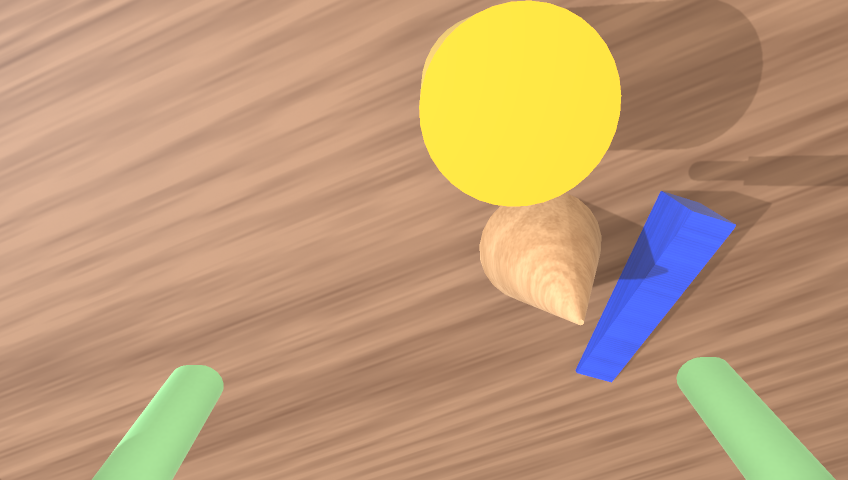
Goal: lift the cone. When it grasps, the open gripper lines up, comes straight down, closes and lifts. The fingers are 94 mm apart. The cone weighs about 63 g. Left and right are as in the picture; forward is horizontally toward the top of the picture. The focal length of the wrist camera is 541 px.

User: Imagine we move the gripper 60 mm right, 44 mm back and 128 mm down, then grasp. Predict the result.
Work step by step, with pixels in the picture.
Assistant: Open fingertips: (464, 297) and (670, 293)
Their height above the table: 59 mm
Way in: clear.
The fingers overlap it by 25 mm from their tips.
Width at the pads: 21 mm
Once gripped, the pads press on it about 20° from head-on.
Weight: about 63 g
Center of mass: (548, 263), 0 mm horizontally from the middle of where it's gripped
The pads can hold that.
Answer: It's held firmly, and lifts cleanly.

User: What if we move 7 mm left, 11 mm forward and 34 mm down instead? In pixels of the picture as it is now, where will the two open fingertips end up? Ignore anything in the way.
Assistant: (238, 268) and (601, 262)

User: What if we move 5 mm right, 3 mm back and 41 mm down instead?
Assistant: (292, 305) and (626, 299)

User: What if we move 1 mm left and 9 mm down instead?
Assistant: (234, 358) and (655, 352)
